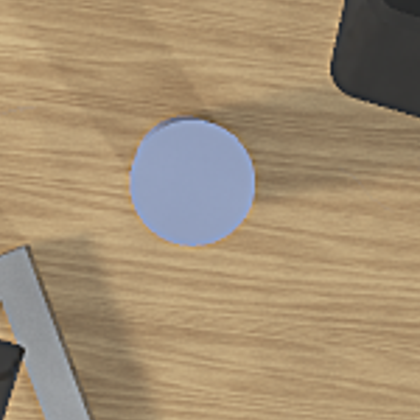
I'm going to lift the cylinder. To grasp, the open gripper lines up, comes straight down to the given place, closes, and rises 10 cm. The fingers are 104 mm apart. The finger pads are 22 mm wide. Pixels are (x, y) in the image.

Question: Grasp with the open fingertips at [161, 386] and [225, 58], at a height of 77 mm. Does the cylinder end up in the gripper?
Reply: Yes
